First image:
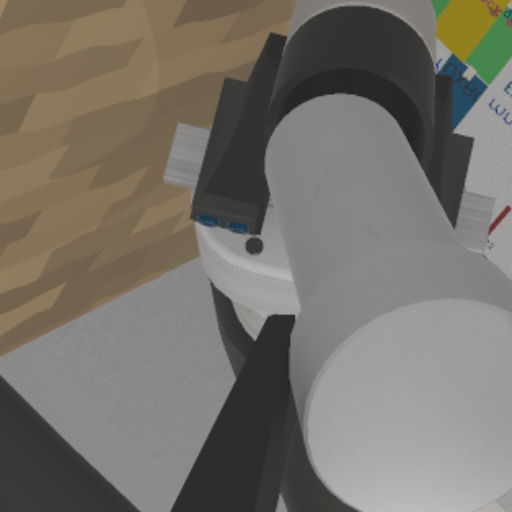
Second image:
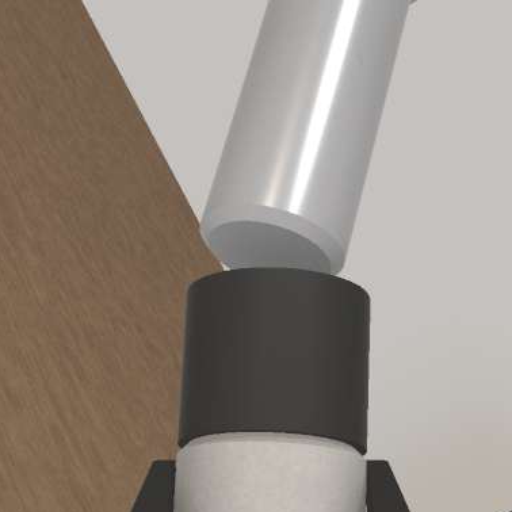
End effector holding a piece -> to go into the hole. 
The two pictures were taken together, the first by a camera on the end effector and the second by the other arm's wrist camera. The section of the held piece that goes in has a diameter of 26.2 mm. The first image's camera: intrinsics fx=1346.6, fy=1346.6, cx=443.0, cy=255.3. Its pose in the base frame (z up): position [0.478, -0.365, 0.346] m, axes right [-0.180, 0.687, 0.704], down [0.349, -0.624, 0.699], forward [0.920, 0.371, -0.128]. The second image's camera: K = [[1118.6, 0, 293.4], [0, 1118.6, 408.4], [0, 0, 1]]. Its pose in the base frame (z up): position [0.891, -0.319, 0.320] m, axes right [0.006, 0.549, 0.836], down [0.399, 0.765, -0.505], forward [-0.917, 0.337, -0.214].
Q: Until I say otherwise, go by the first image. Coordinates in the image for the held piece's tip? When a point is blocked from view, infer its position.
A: (335, 157)
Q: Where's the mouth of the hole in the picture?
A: (349, 138)
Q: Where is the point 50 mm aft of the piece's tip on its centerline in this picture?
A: (385, 285)
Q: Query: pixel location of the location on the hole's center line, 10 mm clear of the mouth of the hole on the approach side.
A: (345, 164)
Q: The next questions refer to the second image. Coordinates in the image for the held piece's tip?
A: (269, 255)
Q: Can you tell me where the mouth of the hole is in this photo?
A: (278, 298)
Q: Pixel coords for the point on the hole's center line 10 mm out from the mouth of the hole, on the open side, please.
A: (281, 244)
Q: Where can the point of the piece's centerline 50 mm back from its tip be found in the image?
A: (332, 29)
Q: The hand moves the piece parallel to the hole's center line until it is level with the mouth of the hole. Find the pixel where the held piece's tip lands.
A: (267, 297)
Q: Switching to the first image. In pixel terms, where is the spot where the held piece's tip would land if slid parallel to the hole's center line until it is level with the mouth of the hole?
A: (338, 138)
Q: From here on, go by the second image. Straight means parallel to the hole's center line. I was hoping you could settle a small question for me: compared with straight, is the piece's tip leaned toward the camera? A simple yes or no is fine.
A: Yes
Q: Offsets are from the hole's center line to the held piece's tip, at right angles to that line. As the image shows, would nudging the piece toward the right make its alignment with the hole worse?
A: No
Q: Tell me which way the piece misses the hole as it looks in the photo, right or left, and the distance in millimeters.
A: Left, 2 millimeters
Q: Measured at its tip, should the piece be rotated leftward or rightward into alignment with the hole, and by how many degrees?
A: Rightward, 12°
